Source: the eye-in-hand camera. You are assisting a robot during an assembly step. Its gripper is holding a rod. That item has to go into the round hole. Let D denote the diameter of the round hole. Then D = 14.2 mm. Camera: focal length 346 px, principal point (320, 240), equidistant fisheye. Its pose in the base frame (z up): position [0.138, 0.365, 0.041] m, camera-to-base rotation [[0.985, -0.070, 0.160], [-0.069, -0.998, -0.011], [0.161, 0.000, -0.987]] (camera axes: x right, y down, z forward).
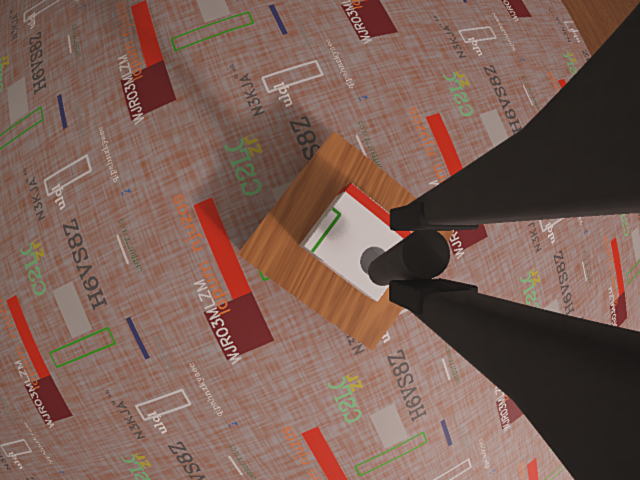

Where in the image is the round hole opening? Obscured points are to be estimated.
(374, 261)
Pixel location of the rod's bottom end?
(382, 271)
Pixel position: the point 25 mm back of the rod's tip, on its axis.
(394, 266)
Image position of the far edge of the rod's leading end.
(396, 274)
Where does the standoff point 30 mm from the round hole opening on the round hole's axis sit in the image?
(398, 265)
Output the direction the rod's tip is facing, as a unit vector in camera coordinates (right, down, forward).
[0.01, 0.16, 0.99]
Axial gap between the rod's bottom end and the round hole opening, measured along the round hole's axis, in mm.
16.1 mm
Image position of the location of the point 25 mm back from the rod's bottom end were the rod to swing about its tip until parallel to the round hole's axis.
(405, 277)
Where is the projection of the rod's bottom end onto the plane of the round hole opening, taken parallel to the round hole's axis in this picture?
(370, 268)
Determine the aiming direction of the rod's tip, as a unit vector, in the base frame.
[0.16, -0.17, -0.97]
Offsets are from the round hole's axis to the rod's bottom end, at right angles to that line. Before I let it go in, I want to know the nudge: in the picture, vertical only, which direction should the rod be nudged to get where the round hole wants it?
Up
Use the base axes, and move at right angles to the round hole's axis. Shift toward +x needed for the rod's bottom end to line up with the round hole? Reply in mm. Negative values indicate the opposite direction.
2.0
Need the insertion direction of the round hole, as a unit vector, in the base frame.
[0.00, 0.00, -1.00]
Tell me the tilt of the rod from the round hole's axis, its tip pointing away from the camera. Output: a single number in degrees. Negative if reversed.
12
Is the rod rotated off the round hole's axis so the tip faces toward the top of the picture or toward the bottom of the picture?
Down
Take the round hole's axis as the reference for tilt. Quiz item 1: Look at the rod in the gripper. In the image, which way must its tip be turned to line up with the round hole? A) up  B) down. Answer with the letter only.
A
